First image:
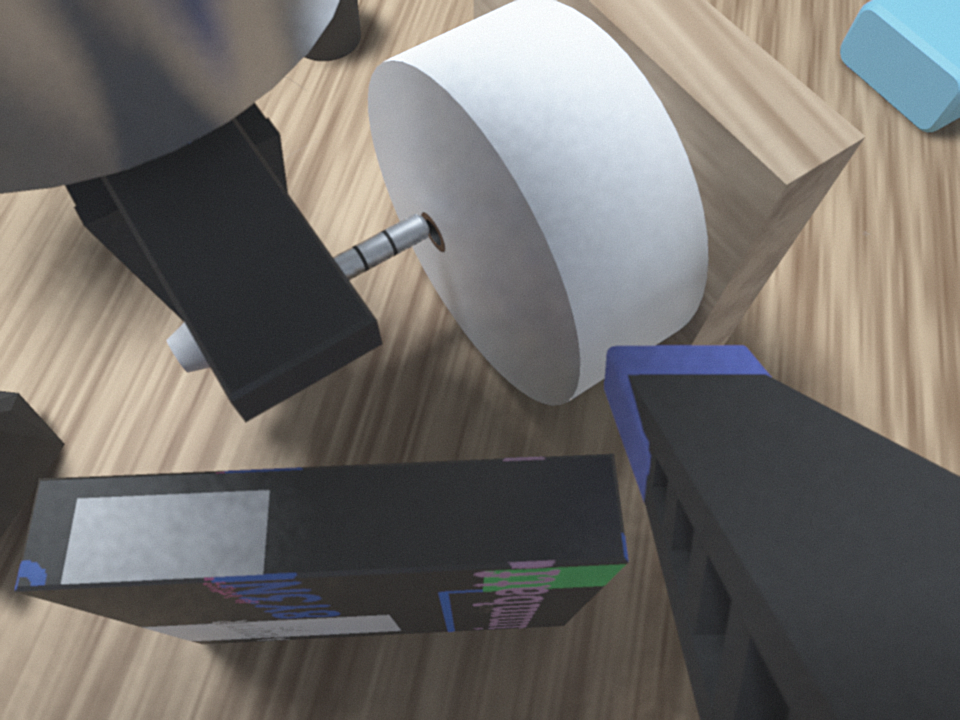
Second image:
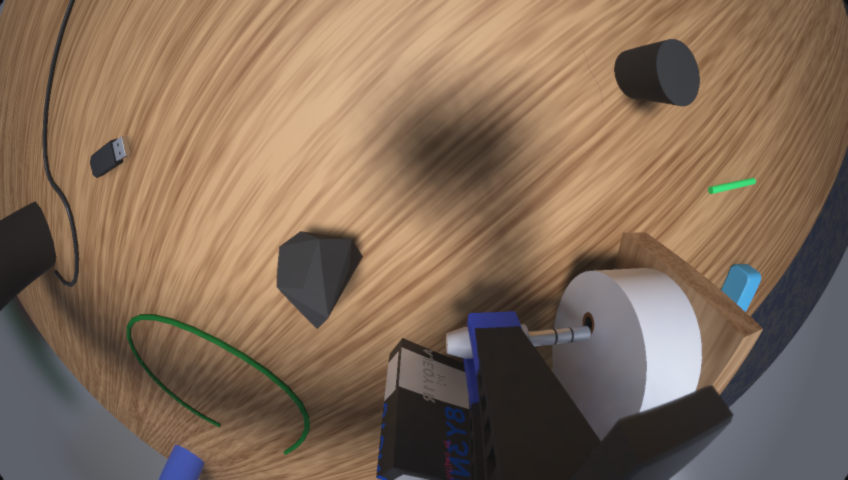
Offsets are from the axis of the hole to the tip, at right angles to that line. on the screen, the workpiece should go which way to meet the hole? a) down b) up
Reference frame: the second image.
b

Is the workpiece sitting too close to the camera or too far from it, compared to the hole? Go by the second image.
Too close
